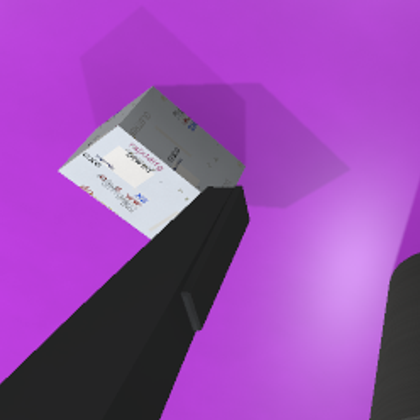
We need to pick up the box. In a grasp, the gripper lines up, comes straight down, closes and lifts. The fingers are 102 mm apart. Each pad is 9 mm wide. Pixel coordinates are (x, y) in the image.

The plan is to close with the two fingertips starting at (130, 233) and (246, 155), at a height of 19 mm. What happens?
It's held firmly, and lifts cleanly.
